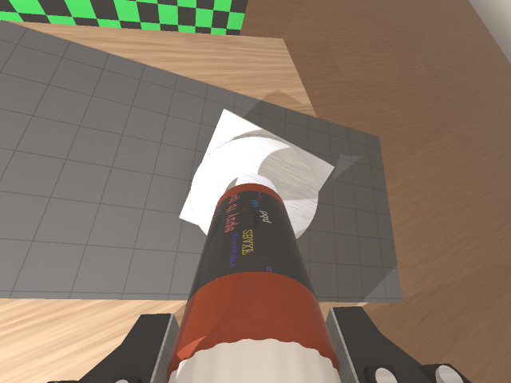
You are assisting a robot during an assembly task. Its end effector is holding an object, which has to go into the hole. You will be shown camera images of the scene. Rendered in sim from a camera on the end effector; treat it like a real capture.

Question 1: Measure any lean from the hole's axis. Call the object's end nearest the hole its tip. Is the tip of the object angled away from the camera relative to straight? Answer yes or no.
no

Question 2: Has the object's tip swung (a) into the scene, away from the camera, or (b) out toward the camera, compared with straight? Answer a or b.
b

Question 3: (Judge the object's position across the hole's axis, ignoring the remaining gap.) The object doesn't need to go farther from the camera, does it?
Yes, it does.
